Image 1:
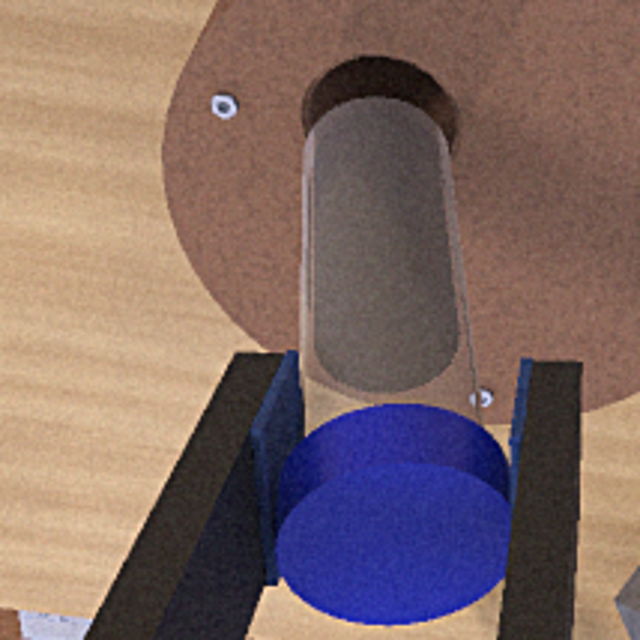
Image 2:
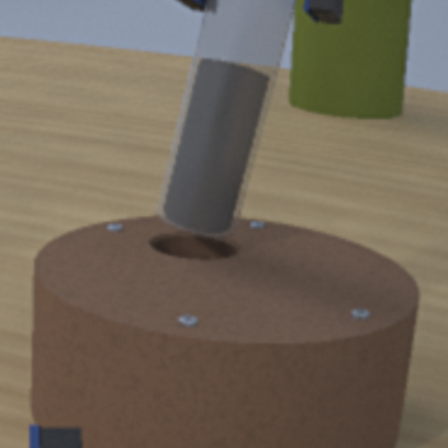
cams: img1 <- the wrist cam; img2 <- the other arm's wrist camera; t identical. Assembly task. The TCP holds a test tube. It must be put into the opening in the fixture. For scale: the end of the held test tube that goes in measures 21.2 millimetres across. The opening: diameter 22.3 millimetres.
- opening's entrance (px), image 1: [381, 124]
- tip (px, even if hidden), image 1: [376, 155]
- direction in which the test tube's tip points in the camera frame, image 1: [-0.15, -0.61, 0.78]
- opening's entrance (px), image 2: [195, 245]
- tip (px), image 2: [195, 224]
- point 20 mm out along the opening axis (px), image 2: [200, 170]
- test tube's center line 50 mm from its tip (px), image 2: [242, 37]
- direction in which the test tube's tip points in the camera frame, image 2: [-0.19, 0.89, 0.42]
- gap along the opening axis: 6.1 mm
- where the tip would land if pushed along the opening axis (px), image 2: [193, 246]
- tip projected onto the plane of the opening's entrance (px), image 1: [382, 132]
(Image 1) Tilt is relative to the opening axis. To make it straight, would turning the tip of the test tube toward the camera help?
Yes
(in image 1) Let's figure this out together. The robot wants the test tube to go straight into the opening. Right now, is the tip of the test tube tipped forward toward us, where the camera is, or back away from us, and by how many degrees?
Back away from us, 4 degrees.
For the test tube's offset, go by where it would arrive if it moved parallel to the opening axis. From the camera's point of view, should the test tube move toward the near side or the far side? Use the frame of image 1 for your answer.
Toward the near side.
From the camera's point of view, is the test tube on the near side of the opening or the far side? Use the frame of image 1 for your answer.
The far side.
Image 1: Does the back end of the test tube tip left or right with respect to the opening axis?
right
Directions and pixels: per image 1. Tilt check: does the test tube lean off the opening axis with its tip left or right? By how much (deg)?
left, 10°
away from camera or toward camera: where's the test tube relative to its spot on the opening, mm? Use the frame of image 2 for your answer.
toward camera, 1.5 mm
